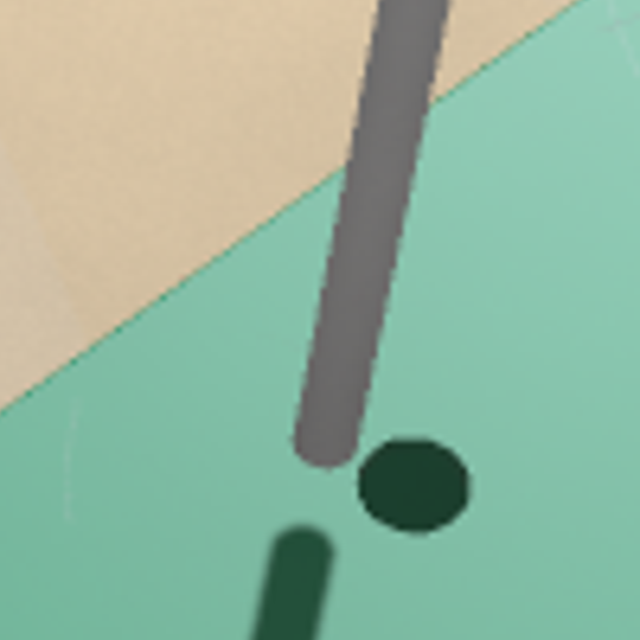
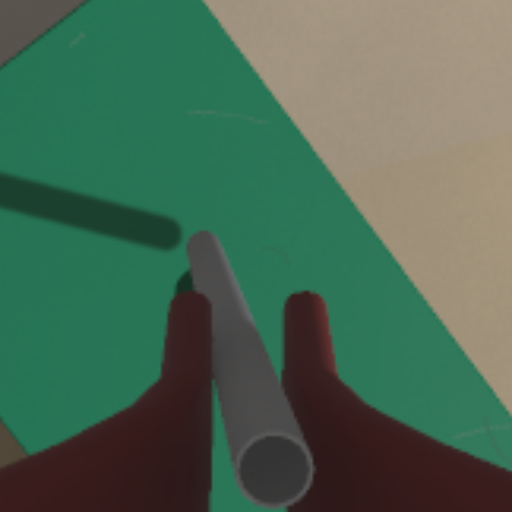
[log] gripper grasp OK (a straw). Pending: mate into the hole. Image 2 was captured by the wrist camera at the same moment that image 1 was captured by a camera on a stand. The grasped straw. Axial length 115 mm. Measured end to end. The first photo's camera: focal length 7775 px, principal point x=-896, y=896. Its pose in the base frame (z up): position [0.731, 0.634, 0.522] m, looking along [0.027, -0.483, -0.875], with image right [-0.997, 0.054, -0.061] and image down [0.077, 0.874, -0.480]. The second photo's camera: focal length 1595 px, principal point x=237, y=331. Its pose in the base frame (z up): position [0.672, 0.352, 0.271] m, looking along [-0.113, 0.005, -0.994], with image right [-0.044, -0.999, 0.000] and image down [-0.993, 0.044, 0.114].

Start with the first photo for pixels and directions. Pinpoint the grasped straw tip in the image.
x=324, y=442
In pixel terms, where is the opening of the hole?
x=413, y=485
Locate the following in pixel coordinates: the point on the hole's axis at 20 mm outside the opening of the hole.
x=439, y=326
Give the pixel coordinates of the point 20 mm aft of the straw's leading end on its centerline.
x=360, y=266
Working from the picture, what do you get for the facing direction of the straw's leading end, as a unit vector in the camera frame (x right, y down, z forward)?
[0.02, 0.53, 0.85]
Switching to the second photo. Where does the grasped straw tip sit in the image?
x=203, y=248
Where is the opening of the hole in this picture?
x=203, y=295
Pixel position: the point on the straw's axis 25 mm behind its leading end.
x=211, y=272
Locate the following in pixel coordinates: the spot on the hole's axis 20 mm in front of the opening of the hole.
x=200, y=310
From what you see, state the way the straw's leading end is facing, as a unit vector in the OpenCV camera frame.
[-0.05, -0.16, 0.99]
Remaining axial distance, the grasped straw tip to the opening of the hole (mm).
5.8 mm
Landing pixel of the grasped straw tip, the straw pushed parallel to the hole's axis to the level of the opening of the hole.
x=204, y=245
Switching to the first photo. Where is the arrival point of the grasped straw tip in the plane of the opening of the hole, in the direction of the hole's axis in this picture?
x=318, y=487
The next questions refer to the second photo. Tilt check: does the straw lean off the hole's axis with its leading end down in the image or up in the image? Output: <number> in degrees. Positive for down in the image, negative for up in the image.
-2.6
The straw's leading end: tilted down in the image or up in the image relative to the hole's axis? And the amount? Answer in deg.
Up, 2.6°
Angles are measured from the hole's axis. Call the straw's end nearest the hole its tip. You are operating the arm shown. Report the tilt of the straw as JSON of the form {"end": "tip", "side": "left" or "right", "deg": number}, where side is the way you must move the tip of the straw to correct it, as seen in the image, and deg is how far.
{"end": "tip", "side": "right", "deg": 3.1}
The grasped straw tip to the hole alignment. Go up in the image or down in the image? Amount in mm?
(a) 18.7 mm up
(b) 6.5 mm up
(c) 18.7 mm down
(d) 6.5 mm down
d
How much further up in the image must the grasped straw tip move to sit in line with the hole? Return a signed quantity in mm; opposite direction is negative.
-6.5
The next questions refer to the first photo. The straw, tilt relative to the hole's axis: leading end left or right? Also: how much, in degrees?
Left, 1.9°
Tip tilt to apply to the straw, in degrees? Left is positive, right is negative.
-1.9°
